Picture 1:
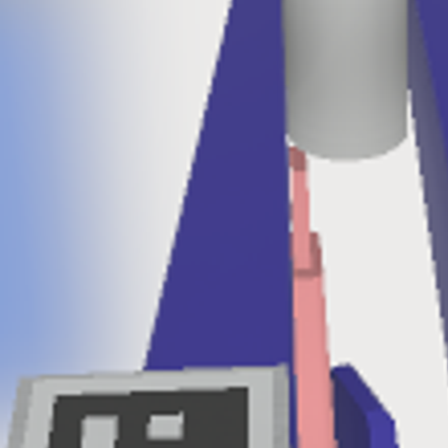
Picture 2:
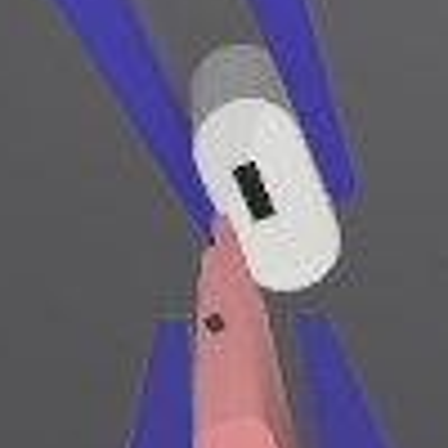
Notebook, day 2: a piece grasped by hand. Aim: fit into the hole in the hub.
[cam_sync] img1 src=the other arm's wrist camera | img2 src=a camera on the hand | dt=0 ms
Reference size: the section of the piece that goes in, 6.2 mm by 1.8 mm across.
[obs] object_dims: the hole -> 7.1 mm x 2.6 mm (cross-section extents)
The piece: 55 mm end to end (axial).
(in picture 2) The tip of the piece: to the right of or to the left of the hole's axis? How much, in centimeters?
Left, 0.34 cm
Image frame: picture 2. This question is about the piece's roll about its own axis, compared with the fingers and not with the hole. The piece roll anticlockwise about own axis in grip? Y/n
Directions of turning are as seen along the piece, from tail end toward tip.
Yes
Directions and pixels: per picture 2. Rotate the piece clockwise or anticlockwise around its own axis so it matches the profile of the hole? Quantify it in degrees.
Anticlockwise, 0.8 deg
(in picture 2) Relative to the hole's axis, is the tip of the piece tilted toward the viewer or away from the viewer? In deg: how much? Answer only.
0.0 deg
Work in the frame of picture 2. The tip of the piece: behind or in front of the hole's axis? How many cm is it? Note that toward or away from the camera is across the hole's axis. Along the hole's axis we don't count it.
Behind, 0.27 cm
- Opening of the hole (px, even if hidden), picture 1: [334, 114]
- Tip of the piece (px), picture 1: [298, 158]
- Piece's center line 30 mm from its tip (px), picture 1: [306, 389]
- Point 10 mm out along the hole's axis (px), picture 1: [336, 197]
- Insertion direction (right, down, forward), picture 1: [-0.02, -0.93, -0.38]
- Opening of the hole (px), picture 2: [254, 191]
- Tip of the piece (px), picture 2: [229, 237]
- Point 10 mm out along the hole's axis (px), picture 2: [258, 227]
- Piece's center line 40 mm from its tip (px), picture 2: [247, 416]
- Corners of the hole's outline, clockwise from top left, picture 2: [232, 169], [253, 161], [275, 214], [254, 222]
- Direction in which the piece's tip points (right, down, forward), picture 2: [-0.04, -0.52, 0.85]
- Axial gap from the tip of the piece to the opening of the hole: 0.59 cm
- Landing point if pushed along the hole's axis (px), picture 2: [227, 216]
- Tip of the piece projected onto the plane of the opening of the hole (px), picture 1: [296, 109]
